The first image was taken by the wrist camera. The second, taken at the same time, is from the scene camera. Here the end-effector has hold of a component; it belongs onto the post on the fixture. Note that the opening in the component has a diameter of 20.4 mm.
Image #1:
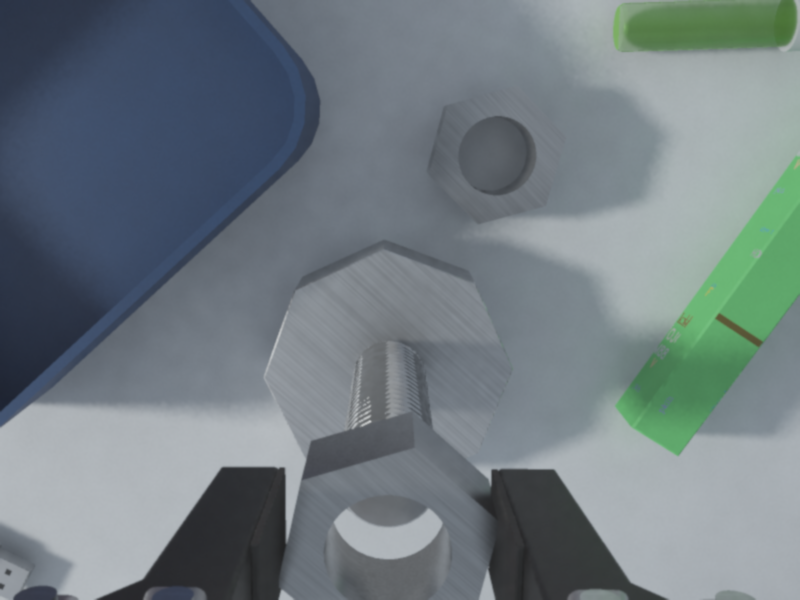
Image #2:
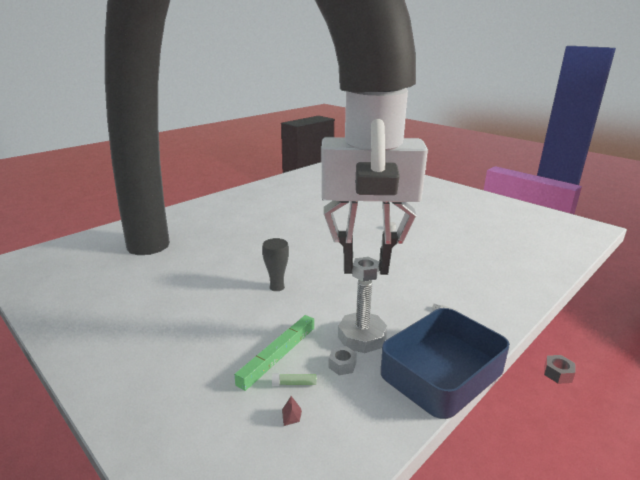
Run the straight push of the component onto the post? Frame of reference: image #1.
Yes. It's lined up and straight, so slide it straight on.
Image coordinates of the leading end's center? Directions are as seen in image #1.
[388, 506]
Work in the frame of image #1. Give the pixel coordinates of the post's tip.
[388, 482]
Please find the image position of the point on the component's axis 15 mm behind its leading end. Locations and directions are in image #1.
[388, 548]
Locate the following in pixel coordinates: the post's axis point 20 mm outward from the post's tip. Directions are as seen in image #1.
[387, 532]
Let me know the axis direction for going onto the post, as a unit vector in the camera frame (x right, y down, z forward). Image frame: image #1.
[-0.01, -0.21, 0.98]
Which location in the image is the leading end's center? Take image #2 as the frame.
[365, 274]
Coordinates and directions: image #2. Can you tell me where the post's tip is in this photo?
[365, 281]
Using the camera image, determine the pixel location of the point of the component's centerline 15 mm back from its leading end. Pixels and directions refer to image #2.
[366, 264]
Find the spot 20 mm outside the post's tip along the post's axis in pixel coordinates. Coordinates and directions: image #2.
[365, 268]
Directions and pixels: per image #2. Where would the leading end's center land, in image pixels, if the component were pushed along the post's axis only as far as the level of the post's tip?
[365, 281]
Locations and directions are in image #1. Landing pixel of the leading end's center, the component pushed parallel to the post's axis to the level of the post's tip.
[388, 482]
